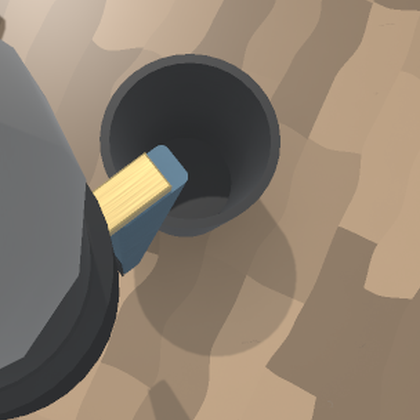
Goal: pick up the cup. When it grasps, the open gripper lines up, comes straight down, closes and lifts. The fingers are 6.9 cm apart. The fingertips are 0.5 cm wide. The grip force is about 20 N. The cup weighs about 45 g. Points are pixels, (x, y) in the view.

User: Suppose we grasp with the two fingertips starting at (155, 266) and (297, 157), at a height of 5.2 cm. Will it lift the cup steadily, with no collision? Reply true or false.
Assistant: false
